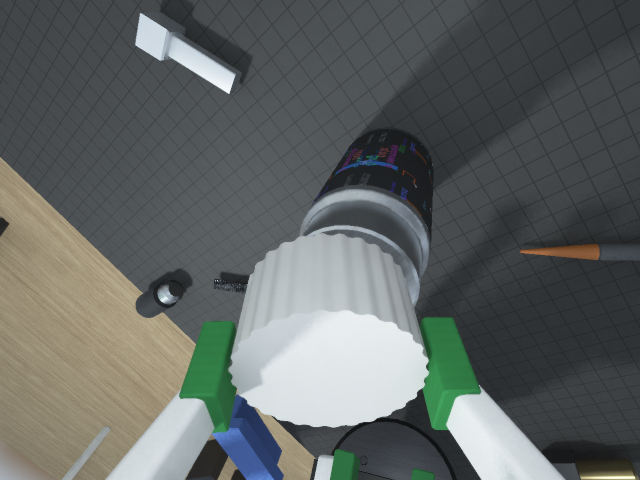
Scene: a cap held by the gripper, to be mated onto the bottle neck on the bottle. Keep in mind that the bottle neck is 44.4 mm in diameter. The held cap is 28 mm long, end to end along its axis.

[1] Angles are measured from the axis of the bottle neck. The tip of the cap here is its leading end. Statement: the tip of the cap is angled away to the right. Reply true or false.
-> false

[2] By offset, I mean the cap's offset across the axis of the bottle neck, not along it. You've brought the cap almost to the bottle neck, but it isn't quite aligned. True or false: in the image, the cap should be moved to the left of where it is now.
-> False
